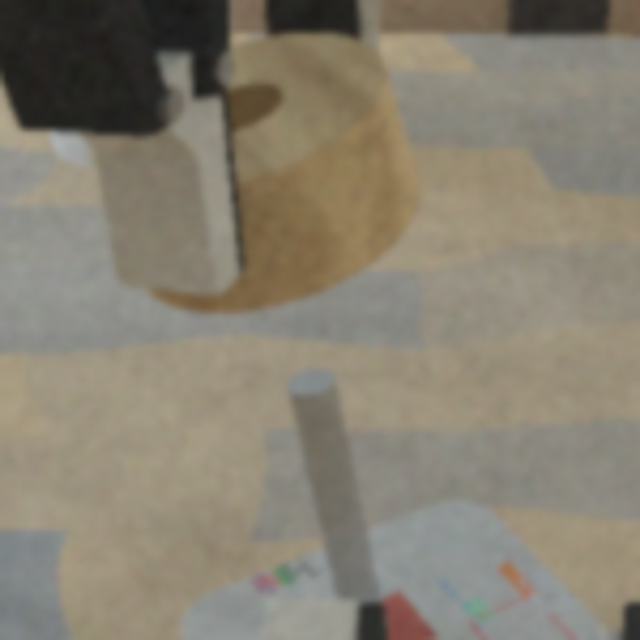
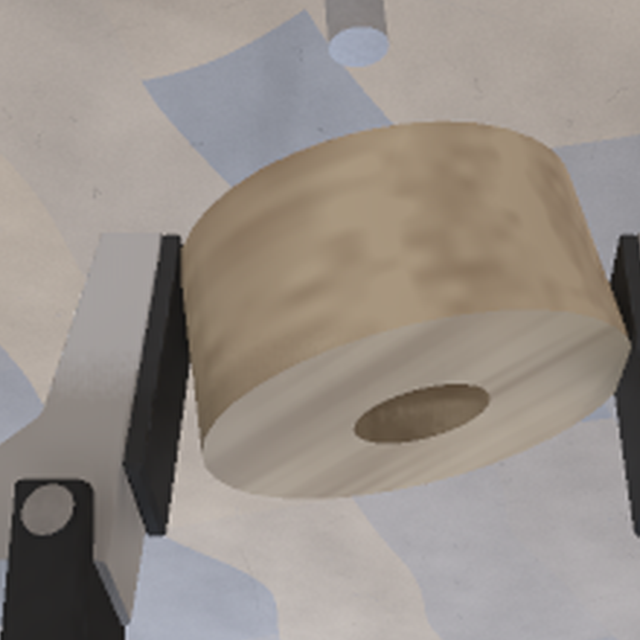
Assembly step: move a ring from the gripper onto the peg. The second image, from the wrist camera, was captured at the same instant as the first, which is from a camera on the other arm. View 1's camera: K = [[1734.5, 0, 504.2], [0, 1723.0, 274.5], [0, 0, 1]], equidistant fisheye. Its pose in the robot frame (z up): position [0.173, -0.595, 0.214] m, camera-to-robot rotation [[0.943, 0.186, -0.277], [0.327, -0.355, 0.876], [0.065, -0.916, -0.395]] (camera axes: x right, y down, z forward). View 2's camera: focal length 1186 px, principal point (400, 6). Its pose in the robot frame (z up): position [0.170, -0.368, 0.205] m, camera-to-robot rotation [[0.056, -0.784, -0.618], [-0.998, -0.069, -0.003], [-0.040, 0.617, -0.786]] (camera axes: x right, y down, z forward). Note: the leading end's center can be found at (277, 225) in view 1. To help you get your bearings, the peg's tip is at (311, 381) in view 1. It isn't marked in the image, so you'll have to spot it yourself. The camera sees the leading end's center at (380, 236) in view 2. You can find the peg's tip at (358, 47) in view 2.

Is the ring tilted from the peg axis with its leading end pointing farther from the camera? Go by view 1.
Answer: yes
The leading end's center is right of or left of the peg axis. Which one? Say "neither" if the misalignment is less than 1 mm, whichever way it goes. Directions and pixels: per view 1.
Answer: neither
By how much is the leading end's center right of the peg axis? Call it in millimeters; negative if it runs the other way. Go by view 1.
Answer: -0.2
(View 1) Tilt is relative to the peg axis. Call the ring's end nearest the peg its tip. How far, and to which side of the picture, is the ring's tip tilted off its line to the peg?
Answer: 6° to the right
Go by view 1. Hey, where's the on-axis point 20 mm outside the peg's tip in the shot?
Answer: (288, 277)
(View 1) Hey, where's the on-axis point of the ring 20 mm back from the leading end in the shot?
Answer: (240, 117)
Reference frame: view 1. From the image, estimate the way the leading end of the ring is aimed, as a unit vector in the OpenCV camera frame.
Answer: [0.21, 0.81, 0.55]
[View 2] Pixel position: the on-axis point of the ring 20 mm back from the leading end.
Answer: (419, 399)
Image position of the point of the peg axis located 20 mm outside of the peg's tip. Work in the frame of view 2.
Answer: (372, 169)
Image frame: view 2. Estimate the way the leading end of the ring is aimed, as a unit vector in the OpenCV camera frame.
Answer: [-0.22, -0.76, 0.62]
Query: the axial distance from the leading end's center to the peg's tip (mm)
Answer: 29.4 mm
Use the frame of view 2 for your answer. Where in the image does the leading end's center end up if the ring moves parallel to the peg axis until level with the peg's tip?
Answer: (359, 48)
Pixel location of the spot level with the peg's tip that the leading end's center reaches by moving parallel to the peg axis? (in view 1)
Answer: (310, 381)
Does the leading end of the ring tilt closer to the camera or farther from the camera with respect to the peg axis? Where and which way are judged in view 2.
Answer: closer
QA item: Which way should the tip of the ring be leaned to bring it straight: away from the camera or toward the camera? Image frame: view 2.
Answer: The tip should be leaned 4° away from the camera.
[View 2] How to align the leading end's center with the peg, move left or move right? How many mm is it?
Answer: left, 0.1 mm
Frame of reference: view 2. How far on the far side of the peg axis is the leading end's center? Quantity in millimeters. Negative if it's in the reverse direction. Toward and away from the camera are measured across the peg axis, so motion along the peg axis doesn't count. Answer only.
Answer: 0.2
